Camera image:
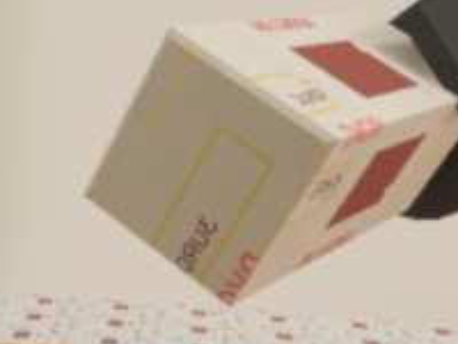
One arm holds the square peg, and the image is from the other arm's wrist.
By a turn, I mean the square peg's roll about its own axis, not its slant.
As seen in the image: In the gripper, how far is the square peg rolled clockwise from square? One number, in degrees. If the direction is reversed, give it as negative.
-24
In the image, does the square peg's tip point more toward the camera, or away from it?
Toward
